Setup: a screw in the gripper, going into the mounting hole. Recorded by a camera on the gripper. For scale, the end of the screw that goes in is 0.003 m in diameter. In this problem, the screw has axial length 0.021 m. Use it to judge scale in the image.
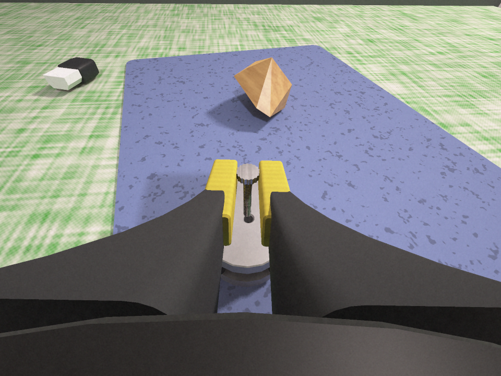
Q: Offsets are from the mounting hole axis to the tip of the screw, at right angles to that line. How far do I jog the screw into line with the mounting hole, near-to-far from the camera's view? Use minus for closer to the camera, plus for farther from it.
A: +5 mm
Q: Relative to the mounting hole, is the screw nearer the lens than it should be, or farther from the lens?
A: Nearer
